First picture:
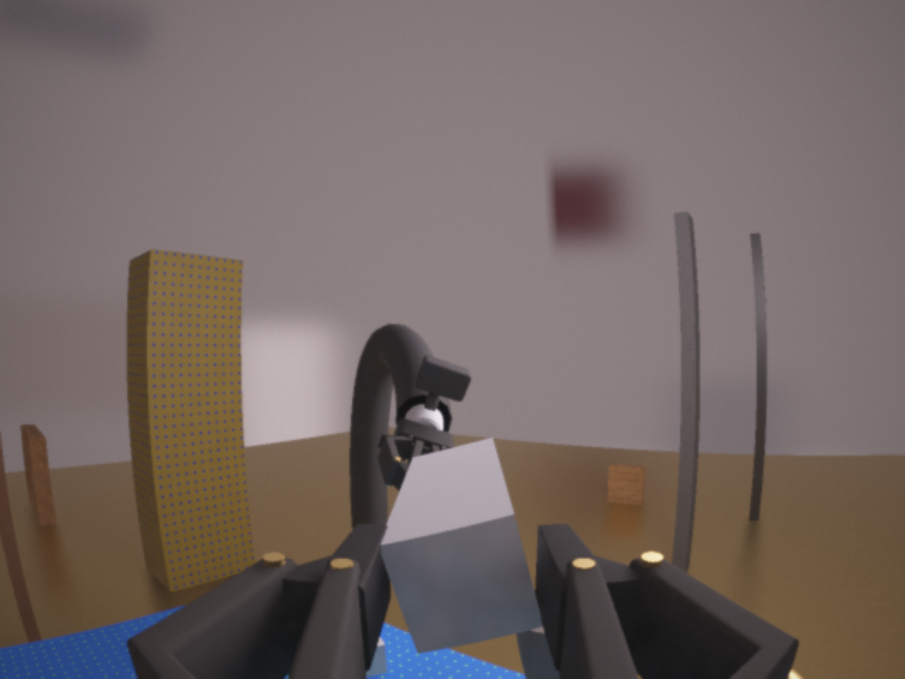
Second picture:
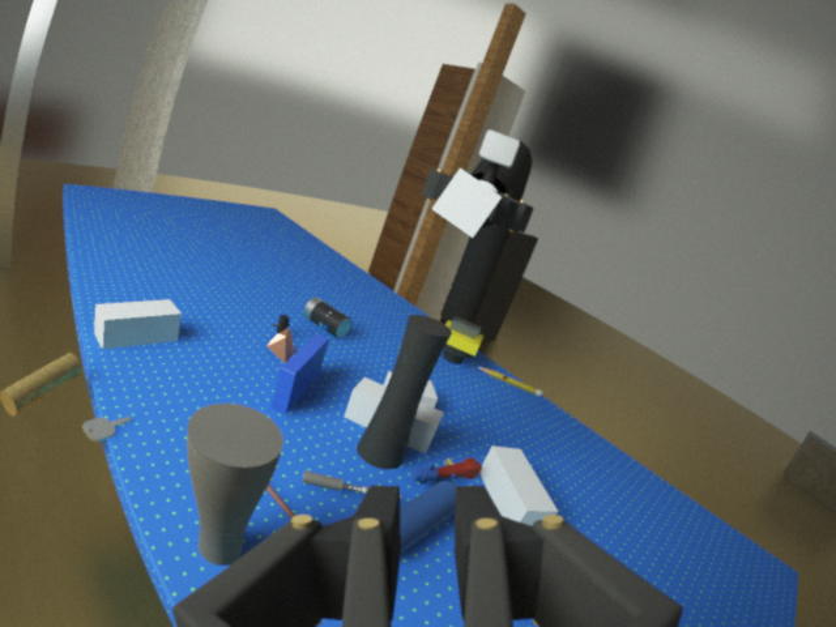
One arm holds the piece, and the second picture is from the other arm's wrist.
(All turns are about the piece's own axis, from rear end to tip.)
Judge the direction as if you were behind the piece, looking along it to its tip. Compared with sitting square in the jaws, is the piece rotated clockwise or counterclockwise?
Counterclockwise

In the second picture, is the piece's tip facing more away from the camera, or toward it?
Toward

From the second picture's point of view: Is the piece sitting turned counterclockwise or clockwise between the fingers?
Clockwise

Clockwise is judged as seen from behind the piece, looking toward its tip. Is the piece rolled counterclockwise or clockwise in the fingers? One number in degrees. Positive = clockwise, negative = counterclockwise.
-15
